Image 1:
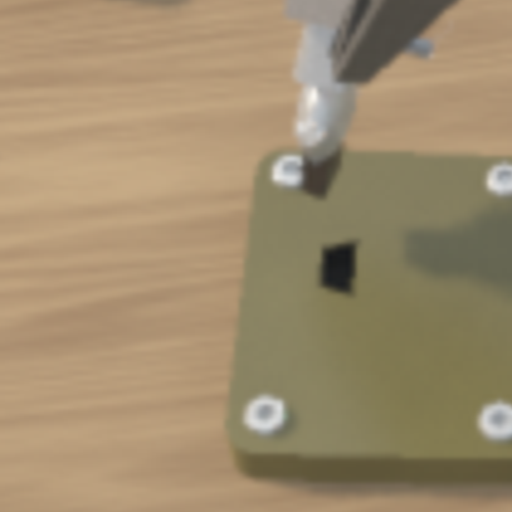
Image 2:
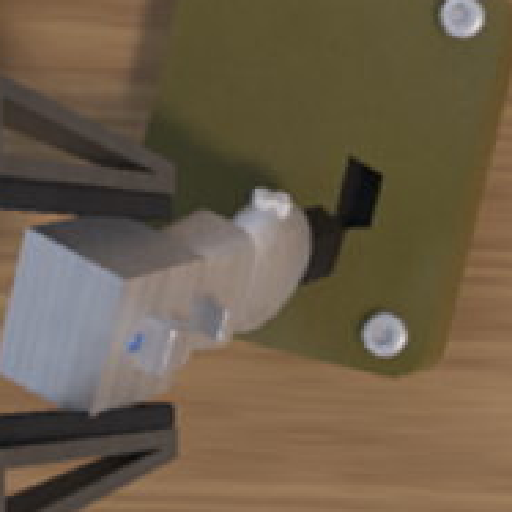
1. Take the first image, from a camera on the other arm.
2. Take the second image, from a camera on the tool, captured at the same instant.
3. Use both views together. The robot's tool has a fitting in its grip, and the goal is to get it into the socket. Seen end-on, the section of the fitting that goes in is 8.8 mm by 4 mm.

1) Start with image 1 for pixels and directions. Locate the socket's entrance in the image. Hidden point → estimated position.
[337, 267]
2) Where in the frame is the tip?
[318, 181]
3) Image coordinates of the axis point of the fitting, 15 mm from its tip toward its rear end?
[328, 93]
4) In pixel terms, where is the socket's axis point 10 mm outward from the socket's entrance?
[334, 226]
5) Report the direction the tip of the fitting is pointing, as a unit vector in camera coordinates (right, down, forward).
[-0.20, 0.75, 0.63]
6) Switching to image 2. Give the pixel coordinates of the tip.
[326, 244]
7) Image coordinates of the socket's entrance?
[358, 197]
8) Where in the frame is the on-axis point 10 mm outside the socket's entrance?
[325, 189]
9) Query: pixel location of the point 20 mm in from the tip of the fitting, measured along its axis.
[212, 279]
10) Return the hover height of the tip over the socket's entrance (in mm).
12.0
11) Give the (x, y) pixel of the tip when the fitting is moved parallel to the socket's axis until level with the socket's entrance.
[366, 249]
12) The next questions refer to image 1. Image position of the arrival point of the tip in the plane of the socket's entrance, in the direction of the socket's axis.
[323, 231]
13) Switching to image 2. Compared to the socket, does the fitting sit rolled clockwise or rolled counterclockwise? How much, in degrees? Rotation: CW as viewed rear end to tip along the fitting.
12 deg clockwise
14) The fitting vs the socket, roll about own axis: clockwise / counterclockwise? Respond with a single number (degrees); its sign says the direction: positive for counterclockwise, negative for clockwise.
-12
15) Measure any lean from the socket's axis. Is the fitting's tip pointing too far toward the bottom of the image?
No
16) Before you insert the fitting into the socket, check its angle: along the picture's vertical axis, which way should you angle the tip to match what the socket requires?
Down
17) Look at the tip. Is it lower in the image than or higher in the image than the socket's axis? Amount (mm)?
6.6 mm lower
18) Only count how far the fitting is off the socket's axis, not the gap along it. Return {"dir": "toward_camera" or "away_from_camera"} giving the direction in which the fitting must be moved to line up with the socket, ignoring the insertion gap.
{"dir": "away_from_camera"}
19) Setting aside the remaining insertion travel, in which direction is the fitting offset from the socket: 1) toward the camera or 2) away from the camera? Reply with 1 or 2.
1
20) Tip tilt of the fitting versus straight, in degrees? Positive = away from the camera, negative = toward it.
-9°
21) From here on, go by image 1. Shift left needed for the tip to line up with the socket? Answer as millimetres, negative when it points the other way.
-1.7
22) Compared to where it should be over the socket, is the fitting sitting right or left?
left
